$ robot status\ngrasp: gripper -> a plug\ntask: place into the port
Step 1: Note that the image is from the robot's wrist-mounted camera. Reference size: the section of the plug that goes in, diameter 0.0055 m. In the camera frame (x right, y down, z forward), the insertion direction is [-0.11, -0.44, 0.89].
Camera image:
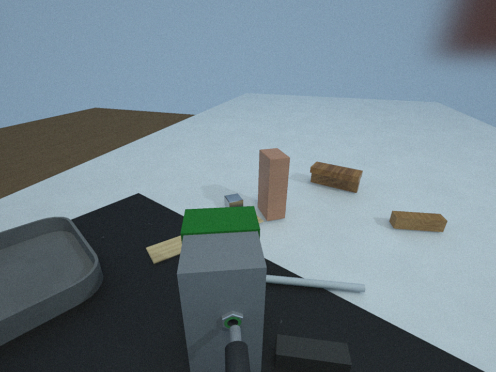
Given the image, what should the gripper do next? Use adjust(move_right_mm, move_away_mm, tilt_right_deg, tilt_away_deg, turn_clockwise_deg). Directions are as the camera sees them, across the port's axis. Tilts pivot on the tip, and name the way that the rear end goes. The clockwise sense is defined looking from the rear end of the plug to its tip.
adjust(-0.9, 1.6, 0, 1, 0)

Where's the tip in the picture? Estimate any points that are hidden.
[234, 327]

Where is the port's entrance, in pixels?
[232, 322]

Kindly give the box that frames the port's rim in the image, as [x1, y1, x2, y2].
[227, 319, 238, 326]

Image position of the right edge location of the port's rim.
[238, 322]

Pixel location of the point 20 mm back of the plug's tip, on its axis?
[237, 368]

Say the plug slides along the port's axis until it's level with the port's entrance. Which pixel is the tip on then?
[234, 320]

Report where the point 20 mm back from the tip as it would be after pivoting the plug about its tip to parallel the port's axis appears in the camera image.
[237, 368]
